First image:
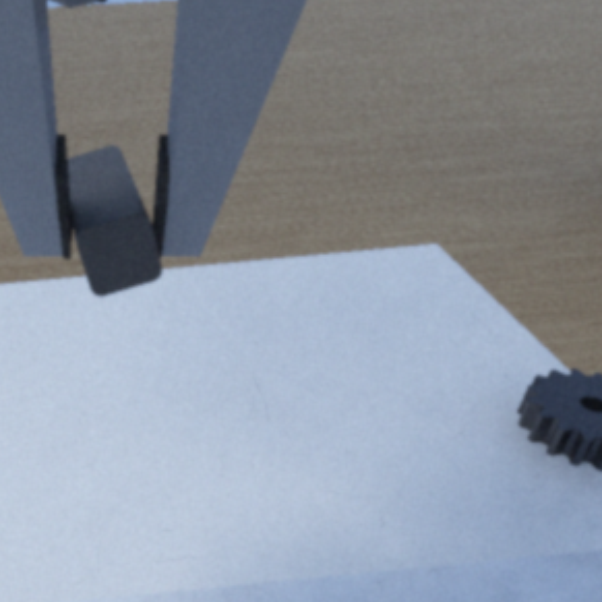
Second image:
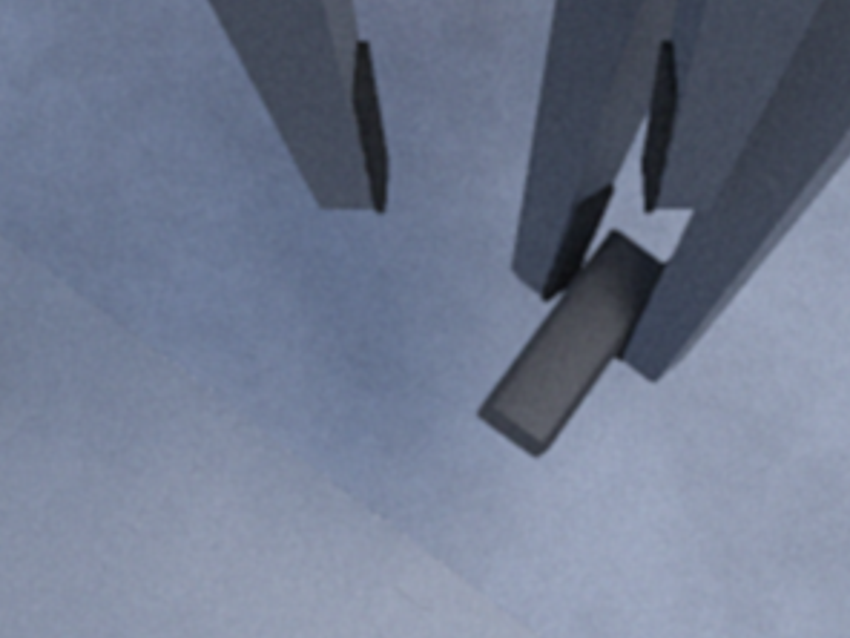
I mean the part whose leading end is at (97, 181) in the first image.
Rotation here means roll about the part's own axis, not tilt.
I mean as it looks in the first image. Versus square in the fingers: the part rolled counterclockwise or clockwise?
counterclockwise
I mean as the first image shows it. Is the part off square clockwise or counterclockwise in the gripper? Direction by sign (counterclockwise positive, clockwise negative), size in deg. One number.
15
